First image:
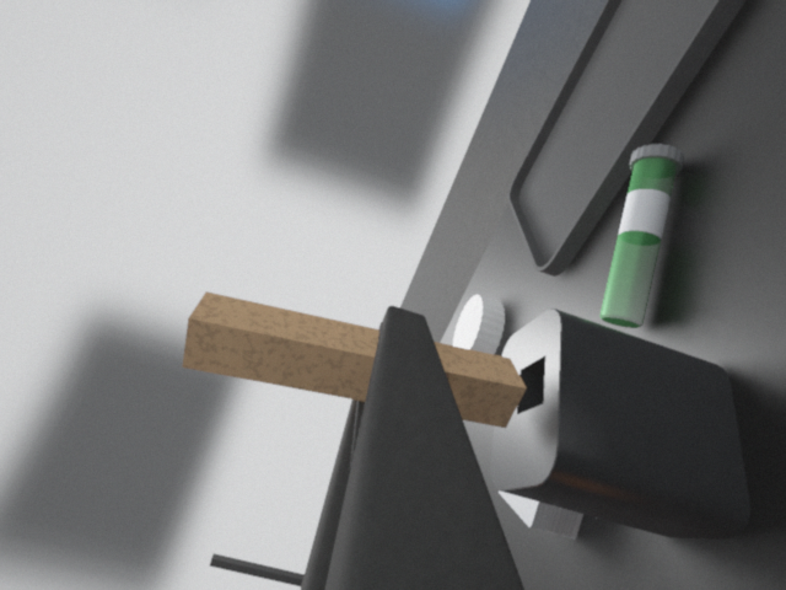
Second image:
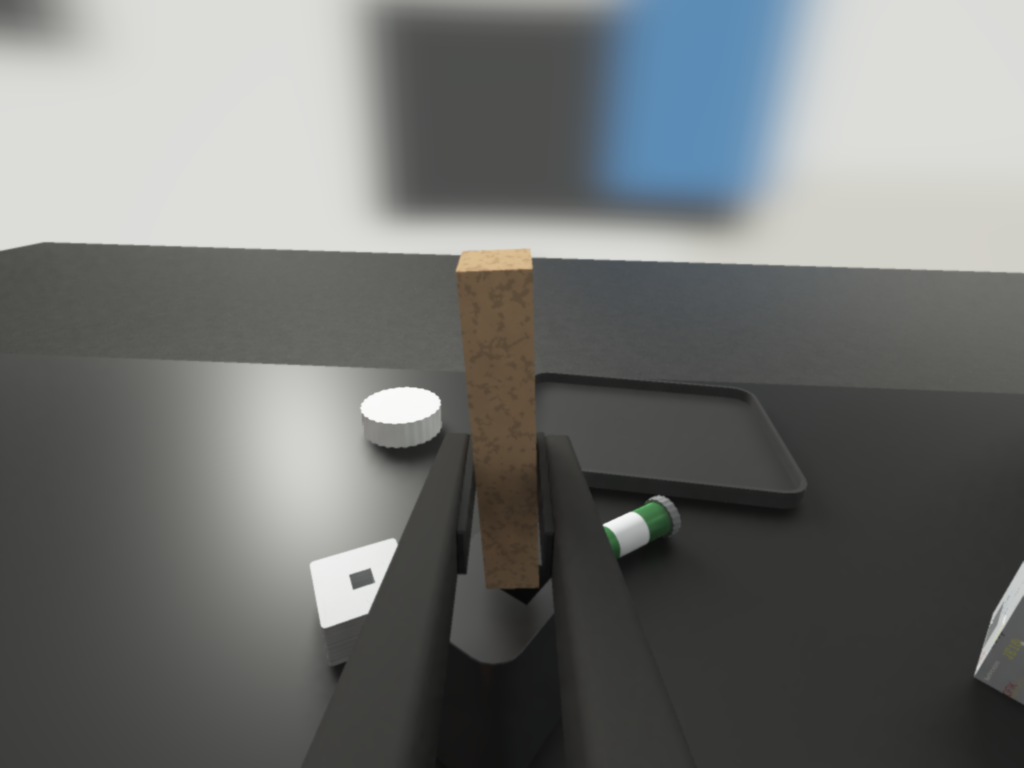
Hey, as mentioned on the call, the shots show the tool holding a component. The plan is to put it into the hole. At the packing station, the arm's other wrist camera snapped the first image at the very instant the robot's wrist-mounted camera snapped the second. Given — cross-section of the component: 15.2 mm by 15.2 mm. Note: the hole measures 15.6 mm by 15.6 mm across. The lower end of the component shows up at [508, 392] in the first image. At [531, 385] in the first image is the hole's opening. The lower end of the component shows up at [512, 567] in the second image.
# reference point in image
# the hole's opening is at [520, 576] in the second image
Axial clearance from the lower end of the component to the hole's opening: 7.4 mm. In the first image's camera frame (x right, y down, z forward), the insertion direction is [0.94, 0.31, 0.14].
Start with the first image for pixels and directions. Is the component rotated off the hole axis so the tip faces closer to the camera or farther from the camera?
farther

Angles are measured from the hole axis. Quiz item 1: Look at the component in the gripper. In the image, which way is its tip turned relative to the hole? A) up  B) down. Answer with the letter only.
A

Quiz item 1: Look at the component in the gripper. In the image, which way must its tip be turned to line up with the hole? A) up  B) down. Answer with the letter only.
B

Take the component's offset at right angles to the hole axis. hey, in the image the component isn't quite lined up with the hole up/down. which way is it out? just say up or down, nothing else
down

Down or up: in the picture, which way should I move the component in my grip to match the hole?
up

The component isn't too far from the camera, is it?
No, it isn't.

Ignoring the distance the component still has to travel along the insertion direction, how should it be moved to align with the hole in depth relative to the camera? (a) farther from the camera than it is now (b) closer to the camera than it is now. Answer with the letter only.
a
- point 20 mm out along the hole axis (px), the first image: [472, 367]
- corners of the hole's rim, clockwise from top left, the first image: [520, 369], [545, 354], [543, 403], [516, 414]
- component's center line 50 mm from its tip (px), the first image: [349, 360]
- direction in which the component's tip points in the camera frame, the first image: [0.96, 0.22, 0.19]
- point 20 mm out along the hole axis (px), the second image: [522, 526]
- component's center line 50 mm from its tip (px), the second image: [504, 428]
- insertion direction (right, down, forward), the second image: [-0.02, 0.90, 0.43]
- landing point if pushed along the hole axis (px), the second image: [511, 585]
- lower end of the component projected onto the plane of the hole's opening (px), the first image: [530, 399]

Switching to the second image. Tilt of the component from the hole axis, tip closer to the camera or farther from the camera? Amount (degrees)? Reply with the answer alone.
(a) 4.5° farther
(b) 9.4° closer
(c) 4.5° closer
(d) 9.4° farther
a

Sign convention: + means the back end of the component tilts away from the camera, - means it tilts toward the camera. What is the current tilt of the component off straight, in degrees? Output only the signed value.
-4.5
